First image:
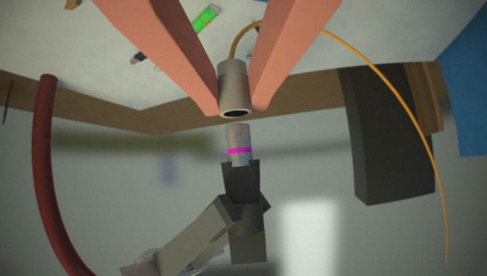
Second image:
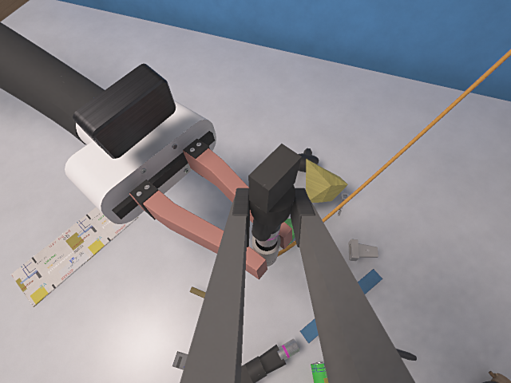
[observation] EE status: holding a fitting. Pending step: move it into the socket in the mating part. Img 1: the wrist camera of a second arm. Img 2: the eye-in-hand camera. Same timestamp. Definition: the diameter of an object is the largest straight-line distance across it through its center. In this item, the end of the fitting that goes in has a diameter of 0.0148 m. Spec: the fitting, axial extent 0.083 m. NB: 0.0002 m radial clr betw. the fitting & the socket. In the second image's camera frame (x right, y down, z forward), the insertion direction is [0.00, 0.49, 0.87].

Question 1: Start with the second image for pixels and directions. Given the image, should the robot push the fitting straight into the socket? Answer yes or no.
Yes. It's lined up and straight, so slide it straight in.
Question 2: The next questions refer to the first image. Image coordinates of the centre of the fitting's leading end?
[237, 125]
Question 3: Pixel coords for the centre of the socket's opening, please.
[235, 113]
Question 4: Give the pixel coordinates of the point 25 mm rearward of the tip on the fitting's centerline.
[240, 167]
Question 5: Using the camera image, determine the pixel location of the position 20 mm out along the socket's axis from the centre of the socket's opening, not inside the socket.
[238, 146]
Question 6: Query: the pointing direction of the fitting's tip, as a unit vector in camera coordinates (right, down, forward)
[-0.09, -0.99, 0.13]
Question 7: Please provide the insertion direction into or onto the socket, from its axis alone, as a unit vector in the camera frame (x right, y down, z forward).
[-0.09, -0.99, 0.14]
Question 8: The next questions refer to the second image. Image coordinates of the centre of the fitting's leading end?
[266, 236]
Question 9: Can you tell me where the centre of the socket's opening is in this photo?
[266, 240]
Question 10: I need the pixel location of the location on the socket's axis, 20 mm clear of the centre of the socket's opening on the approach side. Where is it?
[267, 229]
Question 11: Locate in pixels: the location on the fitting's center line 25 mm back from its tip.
[268, 222]
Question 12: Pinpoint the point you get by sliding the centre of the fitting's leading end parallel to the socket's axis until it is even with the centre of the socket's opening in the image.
[266, 240]
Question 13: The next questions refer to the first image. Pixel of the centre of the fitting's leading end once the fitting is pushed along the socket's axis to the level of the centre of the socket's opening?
[235, 113]
